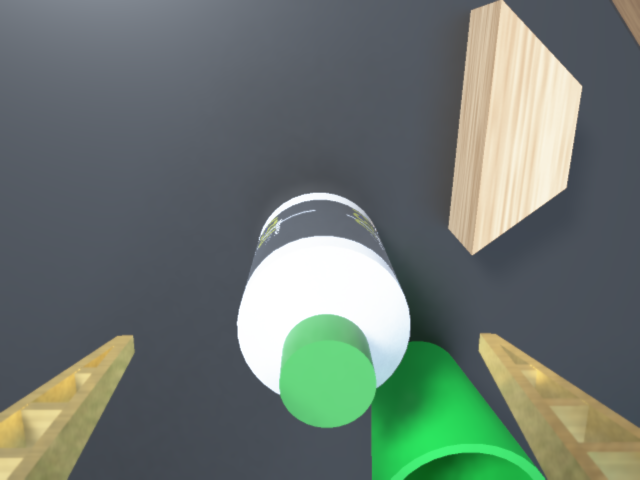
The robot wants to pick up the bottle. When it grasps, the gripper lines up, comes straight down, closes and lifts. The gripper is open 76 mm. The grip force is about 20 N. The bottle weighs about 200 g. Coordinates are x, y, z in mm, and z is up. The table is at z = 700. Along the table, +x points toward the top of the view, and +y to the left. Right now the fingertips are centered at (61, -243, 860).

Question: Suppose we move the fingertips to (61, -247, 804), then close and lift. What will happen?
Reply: The fingers miss it, and close on air.
